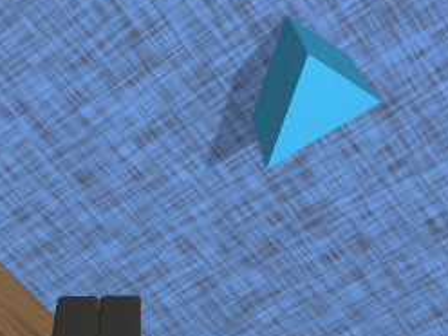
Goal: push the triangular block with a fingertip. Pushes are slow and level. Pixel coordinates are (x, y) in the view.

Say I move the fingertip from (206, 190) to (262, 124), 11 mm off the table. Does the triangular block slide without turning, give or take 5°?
Yes
